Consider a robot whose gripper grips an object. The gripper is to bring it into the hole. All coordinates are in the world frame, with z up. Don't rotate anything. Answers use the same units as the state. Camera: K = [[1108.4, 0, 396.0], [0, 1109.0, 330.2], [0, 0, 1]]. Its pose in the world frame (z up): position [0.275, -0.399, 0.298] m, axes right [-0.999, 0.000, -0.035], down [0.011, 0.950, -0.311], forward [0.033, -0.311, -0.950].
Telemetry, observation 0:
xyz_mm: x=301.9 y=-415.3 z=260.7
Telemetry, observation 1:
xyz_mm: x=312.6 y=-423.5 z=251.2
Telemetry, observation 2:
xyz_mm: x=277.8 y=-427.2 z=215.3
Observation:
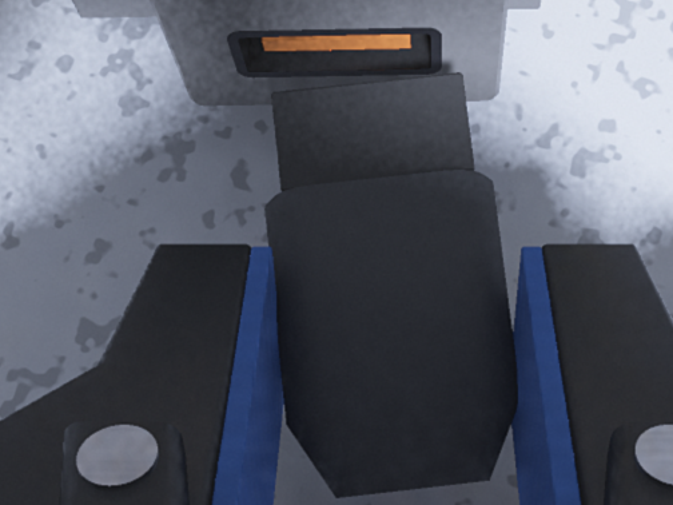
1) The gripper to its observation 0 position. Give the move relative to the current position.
x=24.1 y=11.9 z=45.4
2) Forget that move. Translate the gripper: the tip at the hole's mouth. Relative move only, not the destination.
x=2.6 y=-4.1 z=-0.7
